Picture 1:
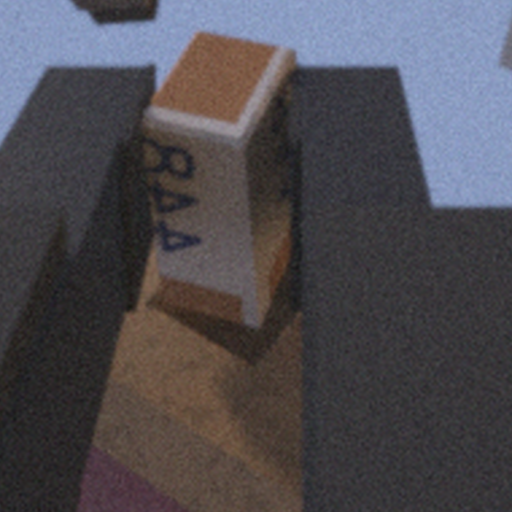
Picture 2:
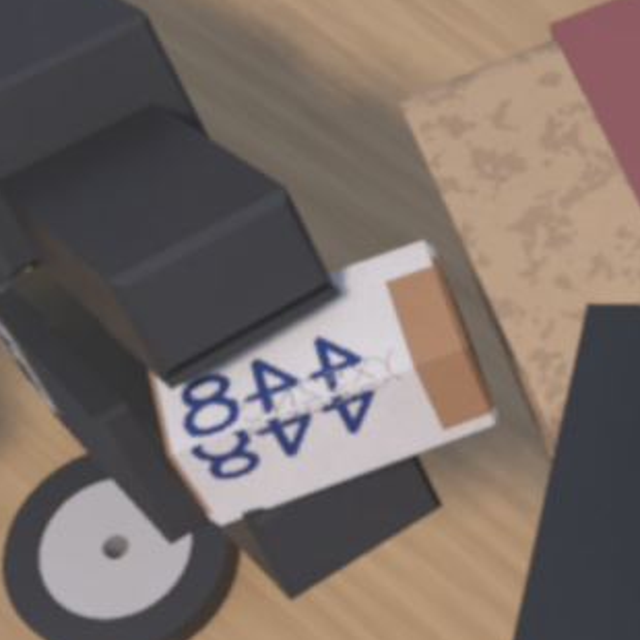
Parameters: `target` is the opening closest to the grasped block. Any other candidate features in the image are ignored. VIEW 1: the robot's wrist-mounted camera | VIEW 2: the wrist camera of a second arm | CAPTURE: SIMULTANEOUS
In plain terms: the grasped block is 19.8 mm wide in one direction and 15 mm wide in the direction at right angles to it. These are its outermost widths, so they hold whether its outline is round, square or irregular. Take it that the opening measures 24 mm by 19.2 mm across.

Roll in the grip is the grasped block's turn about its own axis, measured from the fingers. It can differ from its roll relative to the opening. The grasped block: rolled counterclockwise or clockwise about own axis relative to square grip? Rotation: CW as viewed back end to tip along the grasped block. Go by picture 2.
clockwise
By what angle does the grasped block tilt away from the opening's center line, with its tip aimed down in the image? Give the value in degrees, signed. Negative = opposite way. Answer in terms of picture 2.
+3
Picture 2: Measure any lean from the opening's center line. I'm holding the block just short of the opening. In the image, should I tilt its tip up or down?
Up
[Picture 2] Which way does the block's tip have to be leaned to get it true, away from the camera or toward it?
Away
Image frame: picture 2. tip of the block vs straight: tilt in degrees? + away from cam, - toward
-2°
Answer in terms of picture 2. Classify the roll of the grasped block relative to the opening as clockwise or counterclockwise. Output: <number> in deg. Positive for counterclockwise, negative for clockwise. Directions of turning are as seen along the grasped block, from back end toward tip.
+15
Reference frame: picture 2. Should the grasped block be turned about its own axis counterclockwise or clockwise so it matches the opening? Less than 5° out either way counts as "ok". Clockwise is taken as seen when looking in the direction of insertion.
clockwise
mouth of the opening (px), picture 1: [249, 278]
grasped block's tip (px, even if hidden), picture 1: [236, 265]
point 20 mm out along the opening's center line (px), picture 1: [246, 183]
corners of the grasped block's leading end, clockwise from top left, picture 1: [218, 211], [297, 231], [256, 326], [171, 302]
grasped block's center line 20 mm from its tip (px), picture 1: [227, 172]
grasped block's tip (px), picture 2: [465, 330]
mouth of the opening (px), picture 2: [501, 333]
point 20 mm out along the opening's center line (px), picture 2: [352, 395]
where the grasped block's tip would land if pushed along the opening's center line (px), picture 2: [494, 318]
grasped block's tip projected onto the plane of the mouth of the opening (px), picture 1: [236, 283]
